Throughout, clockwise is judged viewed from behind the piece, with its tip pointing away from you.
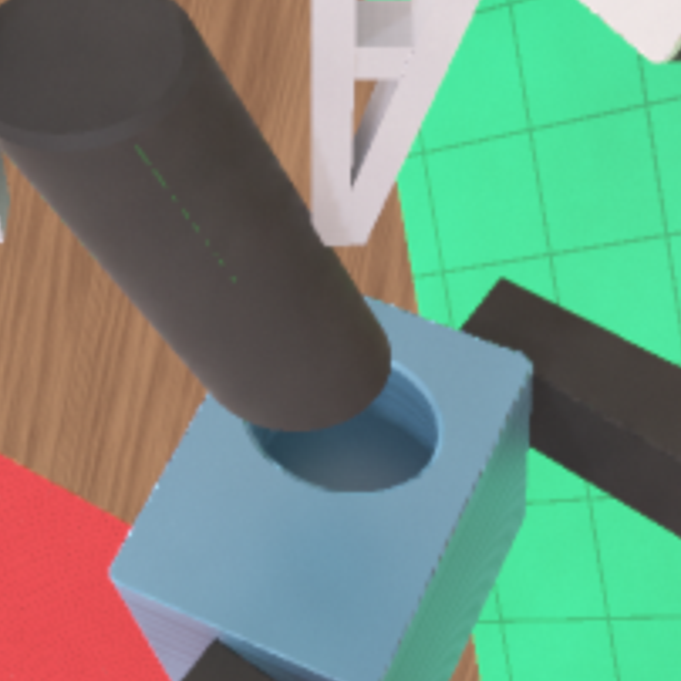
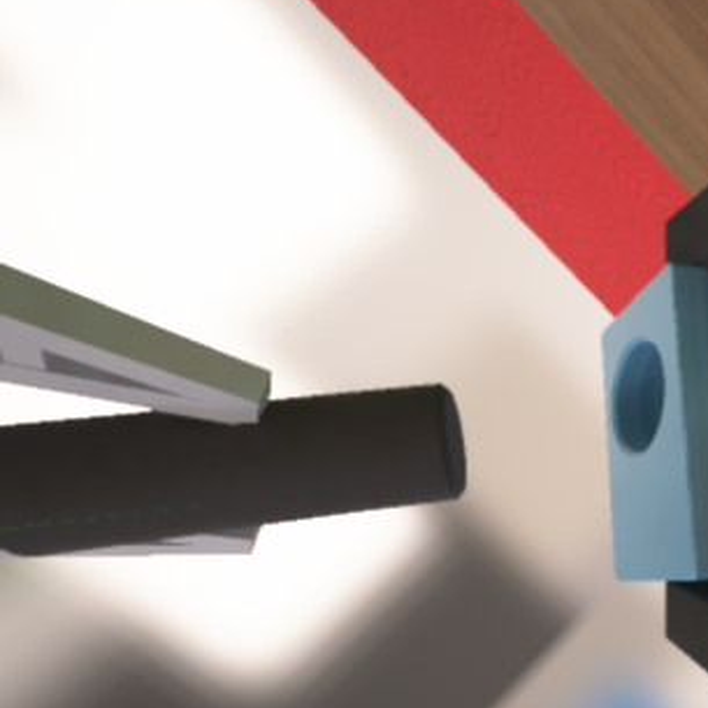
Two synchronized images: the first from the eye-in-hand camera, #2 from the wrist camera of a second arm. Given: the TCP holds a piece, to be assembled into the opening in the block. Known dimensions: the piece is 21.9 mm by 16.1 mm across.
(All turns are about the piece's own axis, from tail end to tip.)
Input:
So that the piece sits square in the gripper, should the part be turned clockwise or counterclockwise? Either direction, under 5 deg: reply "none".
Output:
Counterclockwise
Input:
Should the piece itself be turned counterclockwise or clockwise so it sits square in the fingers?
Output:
Counterclockwise
